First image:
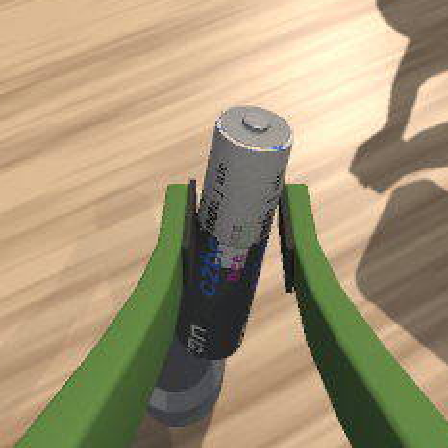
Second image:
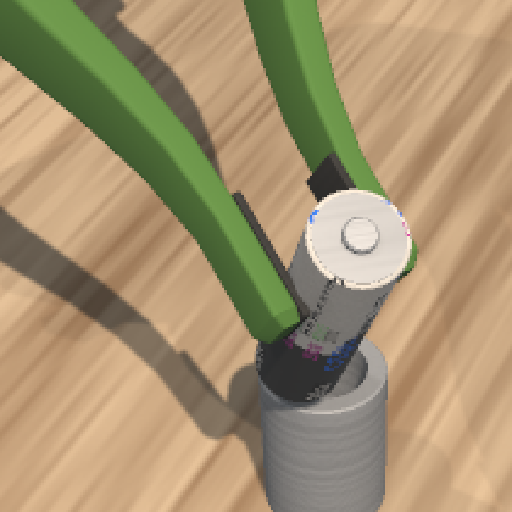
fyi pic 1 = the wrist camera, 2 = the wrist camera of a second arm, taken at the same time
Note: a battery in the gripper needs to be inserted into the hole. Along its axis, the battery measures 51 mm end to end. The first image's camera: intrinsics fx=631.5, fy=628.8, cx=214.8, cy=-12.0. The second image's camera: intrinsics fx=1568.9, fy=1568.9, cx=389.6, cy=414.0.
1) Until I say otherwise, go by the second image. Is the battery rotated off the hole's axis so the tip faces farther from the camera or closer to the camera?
Farther
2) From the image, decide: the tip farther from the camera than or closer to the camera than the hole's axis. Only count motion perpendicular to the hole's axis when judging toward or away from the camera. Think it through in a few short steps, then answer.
Tip at [298, 360], hole at [322, 367]
Gap along the axis ≈ 7.4 mm
Pushed straight in, it lands at [299, 394]
Its miss has a component of 25.7 px closer to the camera
Scale that way ≈ 4.1 px/mm
Offset = 25.7 / 4.1 = 6.3 mm
=> Closer
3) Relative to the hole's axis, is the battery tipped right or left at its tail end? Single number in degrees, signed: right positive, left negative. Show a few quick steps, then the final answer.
Tip at [298, 360]
50 mm back along its center line: [359, 237]
If it were straight, that would be at [289, 93]
The difference has a component of 64.9 px right
At about 7.41 px/mm, that's 64.9 / 7.41 = 8.8 mm
Its tail end leans asin(8.8 / 50) = 10° that way, so its tip points left
=> 10
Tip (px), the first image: [209, 330]
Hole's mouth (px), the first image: [176, 350]
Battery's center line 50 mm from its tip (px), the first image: [255, 125]
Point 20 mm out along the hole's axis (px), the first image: [172, 329]
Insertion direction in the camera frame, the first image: [-0.02, 0.64, 0.77]
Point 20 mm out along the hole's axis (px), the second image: [321, 274]
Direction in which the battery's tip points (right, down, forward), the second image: [-0.21, 0.29, 0.93]
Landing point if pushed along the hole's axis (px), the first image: [208, 337]
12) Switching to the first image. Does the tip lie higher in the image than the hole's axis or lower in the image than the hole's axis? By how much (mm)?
Higher, 2.5 mm
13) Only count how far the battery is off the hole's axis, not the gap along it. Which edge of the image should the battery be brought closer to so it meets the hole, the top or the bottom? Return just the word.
bottom
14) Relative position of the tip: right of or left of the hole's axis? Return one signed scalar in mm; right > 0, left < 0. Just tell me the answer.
6.9
